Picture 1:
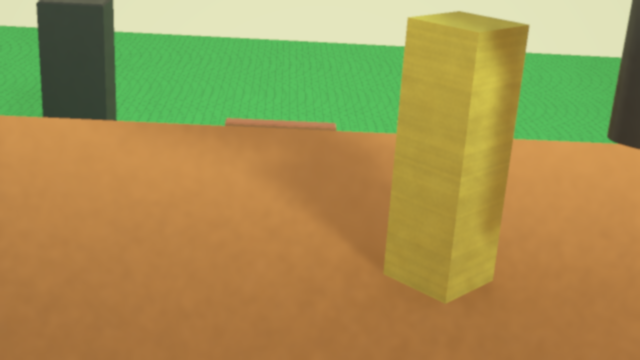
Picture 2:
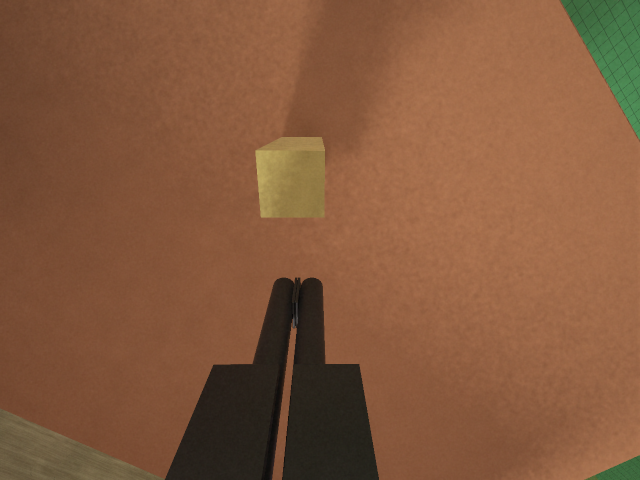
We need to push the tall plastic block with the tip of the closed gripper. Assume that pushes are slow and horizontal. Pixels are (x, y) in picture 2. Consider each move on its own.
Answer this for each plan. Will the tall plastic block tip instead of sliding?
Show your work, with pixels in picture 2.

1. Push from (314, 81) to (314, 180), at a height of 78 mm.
Center of mass: (298, 167)
The push is 78 mm up, and the edge of the base is 15 mm past the center of mass.
Tipping takes table friction over about 0.2, and most tables have more.
Answer: Yes.

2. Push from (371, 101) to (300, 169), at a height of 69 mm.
Center of mass: (298, 167)
The push is 69 mm up, and the edge of the base is 18 mm past the center of mass.
Tipping takes table friction over about 0.3, and most tables have more.
Answer: Yes.
